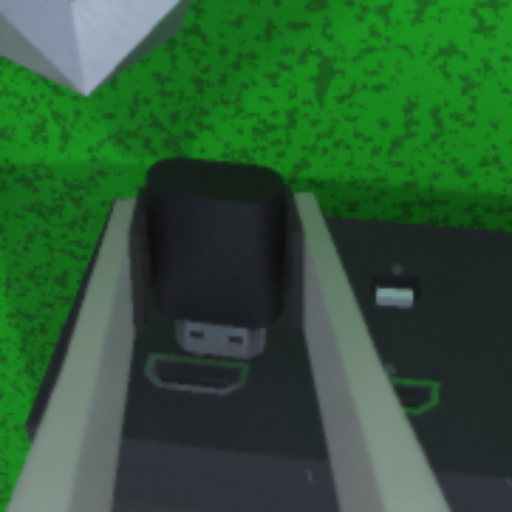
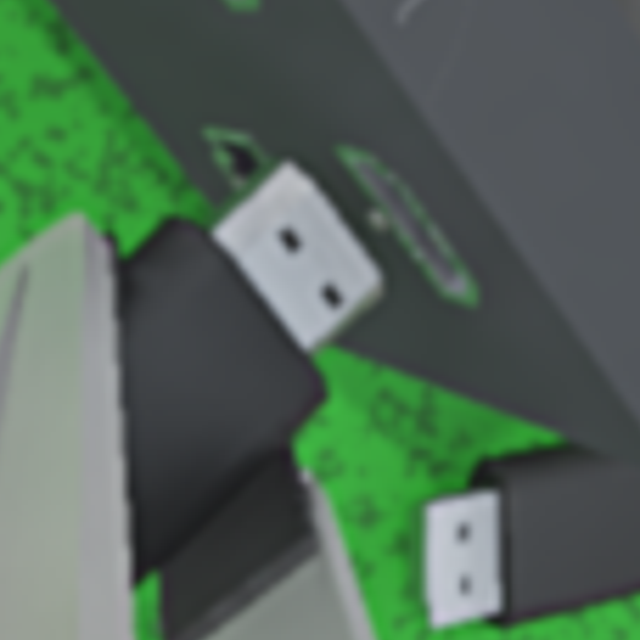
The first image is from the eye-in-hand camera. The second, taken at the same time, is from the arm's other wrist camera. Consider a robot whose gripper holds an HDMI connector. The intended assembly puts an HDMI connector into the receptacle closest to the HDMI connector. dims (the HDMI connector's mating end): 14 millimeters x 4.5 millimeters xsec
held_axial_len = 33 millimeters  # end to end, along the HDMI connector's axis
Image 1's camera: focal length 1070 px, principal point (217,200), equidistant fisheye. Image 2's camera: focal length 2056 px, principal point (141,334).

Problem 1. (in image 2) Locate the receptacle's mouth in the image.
(415,229)

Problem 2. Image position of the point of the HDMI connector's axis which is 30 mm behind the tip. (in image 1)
(214,198)

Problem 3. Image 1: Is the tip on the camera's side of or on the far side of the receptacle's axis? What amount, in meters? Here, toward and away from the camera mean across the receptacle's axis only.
Far side, 0.0022 m

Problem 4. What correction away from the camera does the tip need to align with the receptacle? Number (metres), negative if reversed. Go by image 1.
-0.0022

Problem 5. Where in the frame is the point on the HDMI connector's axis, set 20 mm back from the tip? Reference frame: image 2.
(153,402)

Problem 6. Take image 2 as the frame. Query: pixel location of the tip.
(334,226)

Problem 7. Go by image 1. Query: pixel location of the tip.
(219,345)

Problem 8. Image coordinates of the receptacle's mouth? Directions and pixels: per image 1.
(195,374)

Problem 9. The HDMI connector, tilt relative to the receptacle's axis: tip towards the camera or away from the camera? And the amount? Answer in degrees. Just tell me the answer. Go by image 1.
Towards, 1°

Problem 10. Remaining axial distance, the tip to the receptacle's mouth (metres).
0.0041 m

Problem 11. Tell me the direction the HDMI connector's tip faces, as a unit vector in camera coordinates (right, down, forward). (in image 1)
[0.02, 0.79, 0.62]

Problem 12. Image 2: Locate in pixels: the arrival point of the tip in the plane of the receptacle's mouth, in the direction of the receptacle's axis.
(369,190)

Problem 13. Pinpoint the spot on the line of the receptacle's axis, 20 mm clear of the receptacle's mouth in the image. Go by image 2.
(238,408)

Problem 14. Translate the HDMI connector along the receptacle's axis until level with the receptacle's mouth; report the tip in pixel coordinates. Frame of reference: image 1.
(220,363)

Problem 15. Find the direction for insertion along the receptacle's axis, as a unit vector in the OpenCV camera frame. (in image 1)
[0.04, 0.78, 0.63]
